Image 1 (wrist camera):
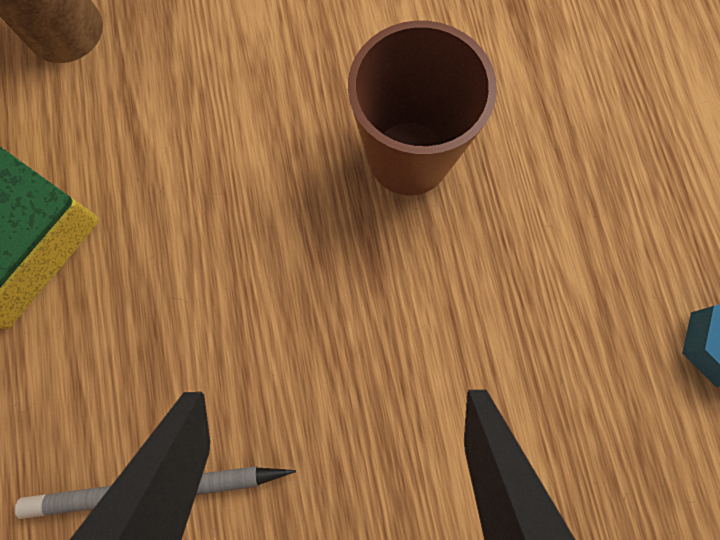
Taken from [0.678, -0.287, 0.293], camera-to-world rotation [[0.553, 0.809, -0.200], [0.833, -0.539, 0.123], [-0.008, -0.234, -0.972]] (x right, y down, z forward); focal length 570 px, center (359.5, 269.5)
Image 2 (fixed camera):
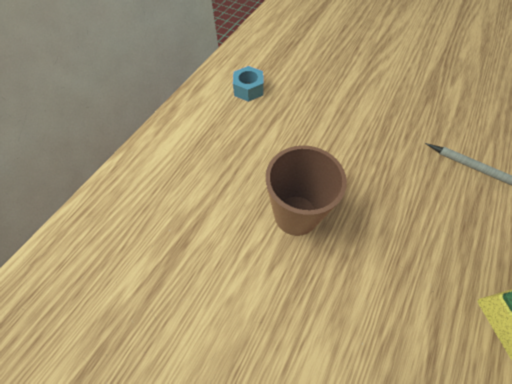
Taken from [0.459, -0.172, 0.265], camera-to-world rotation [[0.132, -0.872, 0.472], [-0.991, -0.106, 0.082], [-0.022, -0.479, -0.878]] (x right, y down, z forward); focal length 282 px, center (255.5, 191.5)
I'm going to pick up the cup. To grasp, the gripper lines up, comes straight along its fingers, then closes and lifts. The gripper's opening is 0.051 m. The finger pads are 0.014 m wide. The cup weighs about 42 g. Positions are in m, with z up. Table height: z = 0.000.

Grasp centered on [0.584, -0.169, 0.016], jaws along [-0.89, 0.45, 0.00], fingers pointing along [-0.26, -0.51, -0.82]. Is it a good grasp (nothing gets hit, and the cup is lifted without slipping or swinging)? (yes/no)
no
